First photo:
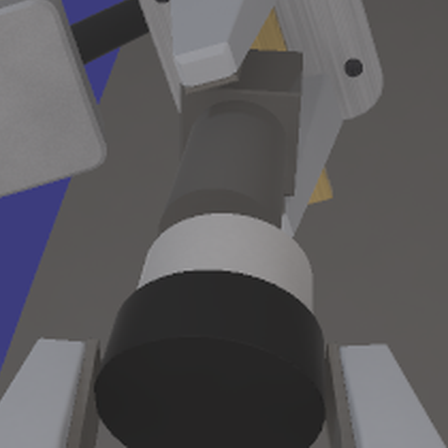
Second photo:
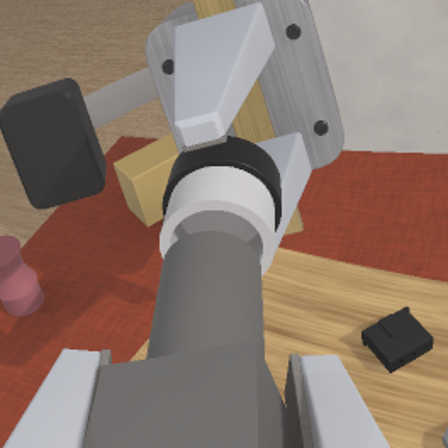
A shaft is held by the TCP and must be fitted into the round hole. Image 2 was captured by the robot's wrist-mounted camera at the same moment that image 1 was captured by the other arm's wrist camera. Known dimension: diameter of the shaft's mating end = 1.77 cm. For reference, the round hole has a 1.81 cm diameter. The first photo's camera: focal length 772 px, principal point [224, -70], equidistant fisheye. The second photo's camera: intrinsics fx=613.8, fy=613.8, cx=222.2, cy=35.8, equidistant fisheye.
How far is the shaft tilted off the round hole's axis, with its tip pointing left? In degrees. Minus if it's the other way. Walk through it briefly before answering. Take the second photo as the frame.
Tip at [211, 270]
30 mm back along its center line: [203, 399]
If it were straight, that would be at [193, 398]
The difference has a component of 10.2 px right
At about 7.13 px/mm, that's 10.2 / 7.13 = 1.4 mm
Its back end leans asin(1.4 / 30) = 3° that way, so its tip points left
Final answer: 3

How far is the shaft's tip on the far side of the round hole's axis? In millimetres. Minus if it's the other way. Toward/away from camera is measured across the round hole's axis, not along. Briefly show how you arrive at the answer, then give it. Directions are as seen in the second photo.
The second photo: tip at [211, 270], round hole at [216, 248]
The first photo: tip at [218, 239], round hole at [227, 279]
Let g be the gap along the axis, d the offset away from the second photo's camera, and s the offset to the right in the second photo
s ≈ -0.3 mm
In the second photo it looks 4.1 mm out along the axis: 0.61 g + 0.79 d = 4.1
In the first photo it looks -2.1 mm across the axis (right is positive): 0.87 d + 0.49 s = -2.1
Solving: g = 9.6 mm, d = -2.2 mm
Final answer: -2.2

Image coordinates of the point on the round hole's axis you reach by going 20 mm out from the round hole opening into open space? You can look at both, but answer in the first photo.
[239, 197]

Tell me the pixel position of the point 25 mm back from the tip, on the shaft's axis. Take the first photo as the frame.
[235, 157]

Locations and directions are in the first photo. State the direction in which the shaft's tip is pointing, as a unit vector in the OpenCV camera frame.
[-0.11, 0.21, -0.97]

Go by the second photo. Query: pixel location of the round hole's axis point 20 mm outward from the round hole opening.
[206, 317]

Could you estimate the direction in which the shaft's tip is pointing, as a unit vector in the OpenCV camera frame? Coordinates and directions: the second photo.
[0.03, -0.30, 0.95]

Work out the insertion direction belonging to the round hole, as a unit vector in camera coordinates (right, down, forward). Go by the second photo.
[0.07, -0.30, 0.95]

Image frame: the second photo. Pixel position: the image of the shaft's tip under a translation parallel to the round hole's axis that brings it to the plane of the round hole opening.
[216, 238]

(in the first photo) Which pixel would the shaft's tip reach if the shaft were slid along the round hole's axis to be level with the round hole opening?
[211, 281]

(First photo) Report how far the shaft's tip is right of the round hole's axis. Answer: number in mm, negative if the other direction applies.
-2.1

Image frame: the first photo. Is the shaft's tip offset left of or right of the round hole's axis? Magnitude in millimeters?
2.1 mm left
